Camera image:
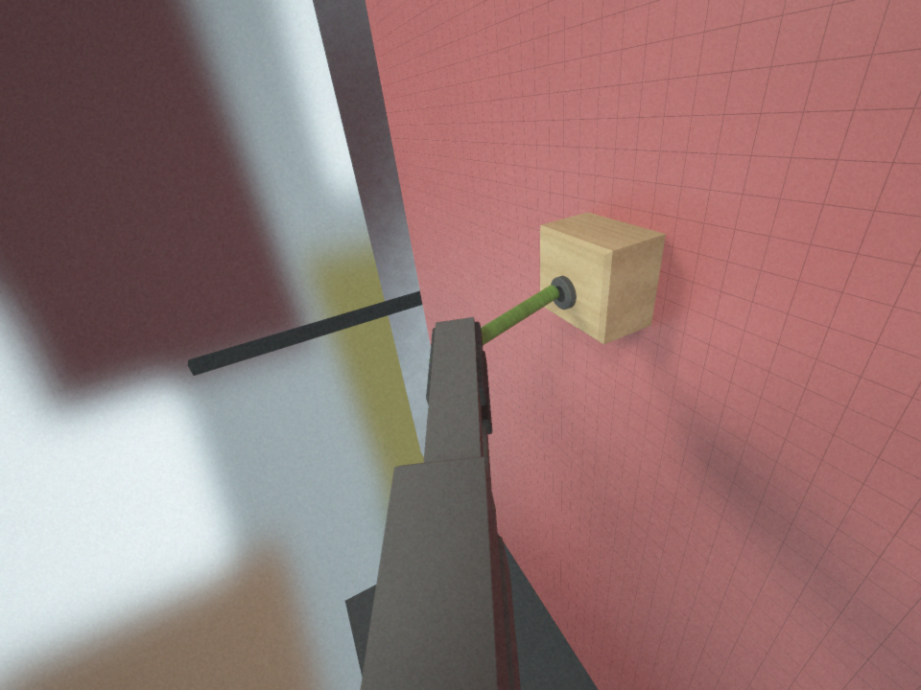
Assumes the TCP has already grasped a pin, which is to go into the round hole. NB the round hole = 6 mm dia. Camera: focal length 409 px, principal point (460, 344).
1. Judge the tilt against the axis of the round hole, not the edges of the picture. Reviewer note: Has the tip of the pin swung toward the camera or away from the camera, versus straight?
The tip has swung 6.5° away from the camera.
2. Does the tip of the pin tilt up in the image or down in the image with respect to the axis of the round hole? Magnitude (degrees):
up, 10.7°
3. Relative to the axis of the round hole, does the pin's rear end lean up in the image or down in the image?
down
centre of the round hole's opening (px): (559, 294)
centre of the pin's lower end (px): (553, 292)
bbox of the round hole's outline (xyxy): [554, 285, 564, 302]
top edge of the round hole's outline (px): (556, 286)
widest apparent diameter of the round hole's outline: 17 px
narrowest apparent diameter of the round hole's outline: 10 px
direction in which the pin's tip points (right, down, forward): [0.78, -0.48, 0.40]
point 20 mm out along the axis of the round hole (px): (511, 310)
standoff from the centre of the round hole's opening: 2.2 mm
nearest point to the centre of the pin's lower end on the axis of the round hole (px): (554, 295)
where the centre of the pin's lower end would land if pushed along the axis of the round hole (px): (558, 290)
